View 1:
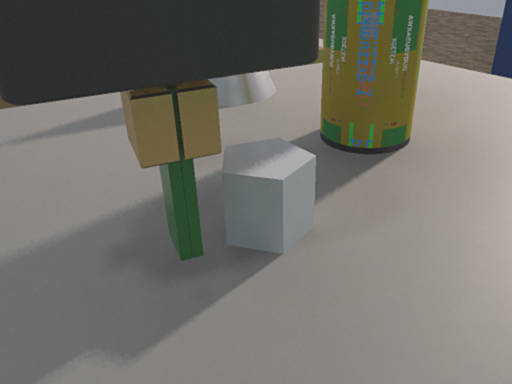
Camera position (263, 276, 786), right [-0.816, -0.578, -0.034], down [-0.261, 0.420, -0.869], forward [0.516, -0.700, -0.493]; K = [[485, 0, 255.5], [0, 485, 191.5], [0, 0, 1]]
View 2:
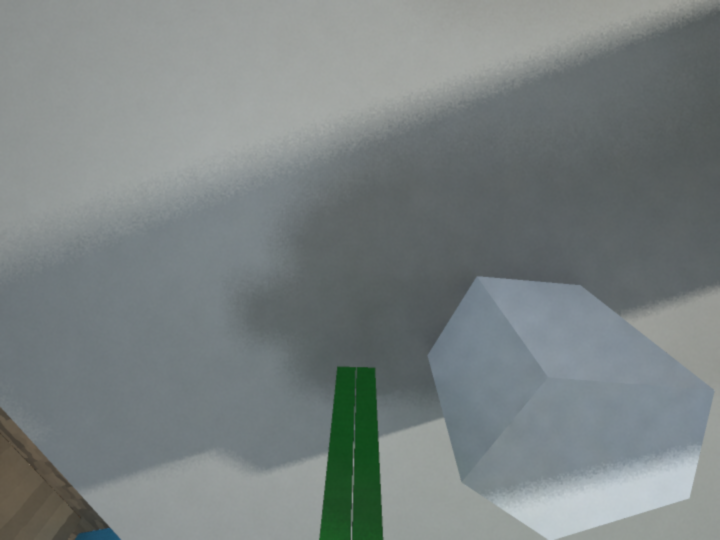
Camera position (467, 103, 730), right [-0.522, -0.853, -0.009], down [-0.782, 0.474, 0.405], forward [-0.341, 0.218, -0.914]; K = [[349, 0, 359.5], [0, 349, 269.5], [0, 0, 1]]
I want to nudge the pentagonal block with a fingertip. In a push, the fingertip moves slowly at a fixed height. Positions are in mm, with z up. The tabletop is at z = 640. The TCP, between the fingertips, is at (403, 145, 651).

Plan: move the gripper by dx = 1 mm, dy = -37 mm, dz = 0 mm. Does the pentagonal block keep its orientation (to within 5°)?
No.

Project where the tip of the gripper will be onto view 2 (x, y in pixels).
(470, 341)

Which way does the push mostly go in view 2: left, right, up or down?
right

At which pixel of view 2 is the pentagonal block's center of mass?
(541, 389)
